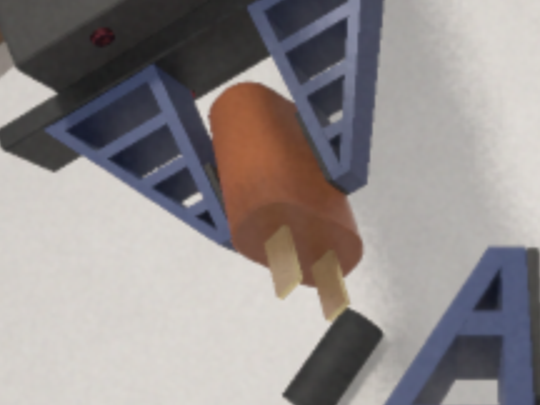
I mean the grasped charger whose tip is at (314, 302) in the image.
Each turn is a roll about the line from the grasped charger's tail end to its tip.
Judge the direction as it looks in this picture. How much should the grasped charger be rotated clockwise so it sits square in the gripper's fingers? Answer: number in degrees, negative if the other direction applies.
19
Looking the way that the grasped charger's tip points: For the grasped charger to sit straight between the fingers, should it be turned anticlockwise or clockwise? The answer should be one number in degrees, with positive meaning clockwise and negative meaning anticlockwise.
-19
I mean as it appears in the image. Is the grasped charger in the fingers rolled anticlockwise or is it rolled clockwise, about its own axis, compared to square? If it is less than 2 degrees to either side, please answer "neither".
anticlockwise
